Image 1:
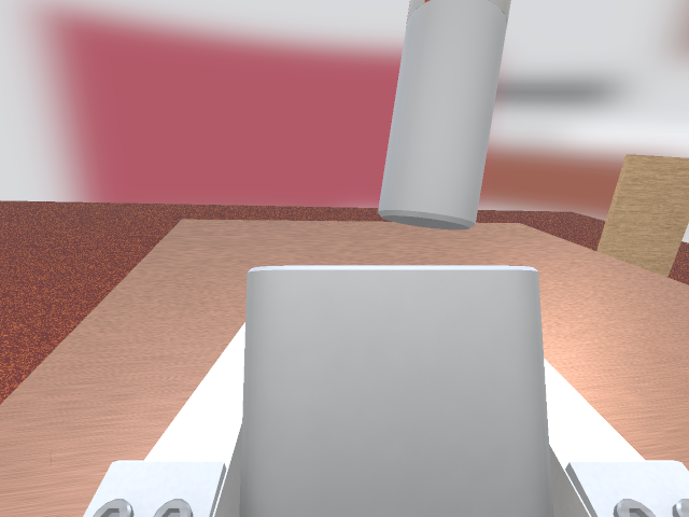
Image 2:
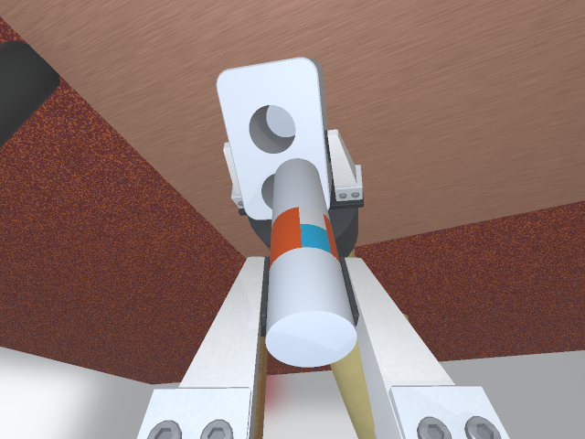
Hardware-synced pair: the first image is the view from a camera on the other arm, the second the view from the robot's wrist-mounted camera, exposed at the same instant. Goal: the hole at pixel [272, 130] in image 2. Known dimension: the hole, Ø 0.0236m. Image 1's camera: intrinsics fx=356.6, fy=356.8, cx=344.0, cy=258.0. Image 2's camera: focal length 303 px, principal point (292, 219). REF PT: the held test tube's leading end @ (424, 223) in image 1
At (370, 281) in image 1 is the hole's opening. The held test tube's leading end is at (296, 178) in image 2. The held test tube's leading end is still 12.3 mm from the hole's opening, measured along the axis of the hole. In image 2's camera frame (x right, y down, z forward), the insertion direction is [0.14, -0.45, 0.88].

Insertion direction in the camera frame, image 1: [0.00, 0.99, -0.11]
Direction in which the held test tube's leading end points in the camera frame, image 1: [-0.15, 0.99, 0.02]
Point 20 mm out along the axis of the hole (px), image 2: (262, 139)
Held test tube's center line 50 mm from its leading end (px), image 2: (302, 242)
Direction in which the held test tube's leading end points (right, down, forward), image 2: [-0.03, -0.55, 0.83]
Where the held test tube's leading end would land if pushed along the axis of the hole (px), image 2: (299, 171)
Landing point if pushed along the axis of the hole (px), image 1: (425, 276)

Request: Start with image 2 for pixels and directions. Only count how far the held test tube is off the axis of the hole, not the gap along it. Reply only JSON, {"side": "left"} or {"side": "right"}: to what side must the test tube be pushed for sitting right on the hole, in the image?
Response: {"side": "left"}

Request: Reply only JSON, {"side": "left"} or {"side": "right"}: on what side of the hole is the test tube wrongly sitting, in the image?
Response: {"side": "right"}

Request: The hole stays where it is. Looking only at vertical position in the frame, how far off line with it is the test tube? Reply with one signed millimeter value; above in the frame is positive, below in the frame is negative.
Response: -20 mm

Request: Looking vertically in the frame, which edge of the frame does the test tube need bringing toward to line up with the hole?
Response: The top edge

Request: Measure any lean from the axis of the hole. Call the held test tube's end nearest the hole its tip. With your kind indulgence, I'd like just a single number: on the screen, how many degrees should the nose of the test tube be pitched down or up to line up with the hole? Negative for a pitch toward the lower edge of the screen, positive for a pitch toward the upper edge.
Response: -6.4°

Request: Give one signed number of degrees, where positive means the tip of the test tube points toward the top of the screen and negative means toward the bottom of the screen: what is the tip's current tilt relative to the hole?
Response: 6.4
